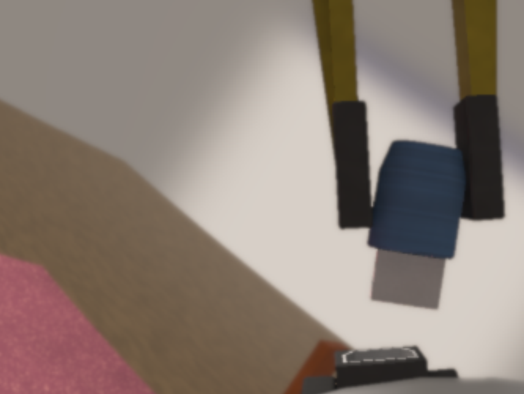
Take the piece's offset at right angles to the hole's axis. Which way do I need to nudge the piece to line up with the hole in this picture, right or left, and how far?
Left, 5.3 mm

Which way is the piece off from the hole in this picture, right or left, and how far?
Right, 5.3 mm

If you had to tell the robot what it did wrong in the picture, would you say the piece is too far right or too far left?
I'd say it's too far right.

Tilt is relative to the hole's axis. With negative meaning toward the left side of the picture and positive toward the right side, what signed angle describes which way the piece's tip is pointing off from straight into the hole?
-12°

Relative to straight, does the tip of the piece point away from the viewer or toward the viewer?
toward

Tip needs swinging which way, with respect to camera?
Away from the camera.
